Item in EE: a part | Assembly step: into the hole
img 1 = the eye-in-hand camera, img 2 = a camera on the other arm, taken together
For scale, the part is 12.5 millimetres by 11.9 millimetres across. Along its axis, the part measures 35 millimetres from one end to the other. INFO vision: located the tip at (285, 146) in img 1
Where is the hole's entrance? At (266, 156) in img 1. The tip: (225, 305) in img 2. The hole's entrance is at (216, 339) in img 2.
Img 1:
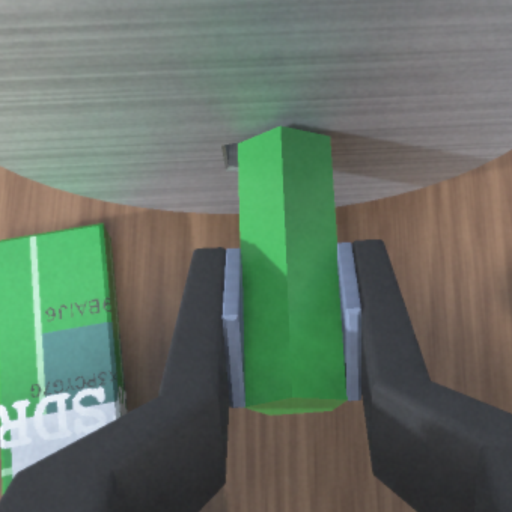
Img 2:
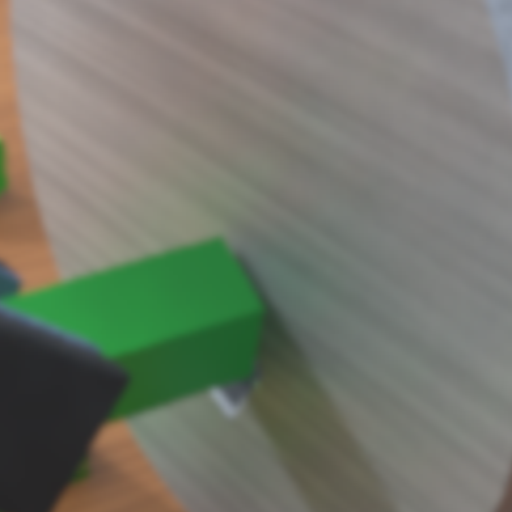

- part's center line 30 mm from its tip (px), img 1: (295, 367)
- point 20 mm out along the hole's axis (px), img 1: (271, 294)
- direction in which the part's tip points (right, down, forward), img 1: [-0.06, -0.90, 0.43]
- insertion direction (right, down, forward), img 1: [-0.06, -0.90, 0.43]
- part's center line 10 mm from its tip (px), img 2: (121, 337)
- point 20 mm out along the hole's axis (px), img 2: (11, 406)
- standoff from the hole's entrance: 0.7 mm
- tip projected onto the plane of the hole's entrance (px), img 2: (232, 303)
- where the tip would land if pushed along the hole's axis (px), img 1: (285, 141)
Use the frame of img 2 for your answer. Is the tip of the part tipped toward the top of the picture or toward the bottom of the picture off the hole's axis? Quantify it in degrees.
0 degrees
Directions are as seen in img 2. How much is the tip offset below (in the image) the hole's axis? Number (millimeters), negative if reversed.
-2.6
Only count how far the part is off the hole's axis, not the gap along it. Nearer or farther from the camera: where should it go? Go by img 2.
farther
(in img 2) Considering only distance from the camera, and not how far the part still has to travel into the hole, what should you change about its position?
Move it farther from the camera
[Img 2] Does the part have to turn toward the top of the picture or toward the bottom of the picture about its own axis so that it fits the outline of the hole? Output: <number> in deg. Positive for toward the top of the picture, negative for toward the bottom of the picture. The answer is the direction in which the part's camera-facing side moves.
-23
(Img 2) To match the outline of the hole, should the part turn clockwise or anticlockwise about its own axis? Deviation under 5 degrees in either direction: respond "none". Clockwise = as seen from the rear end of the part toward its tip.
clockwise
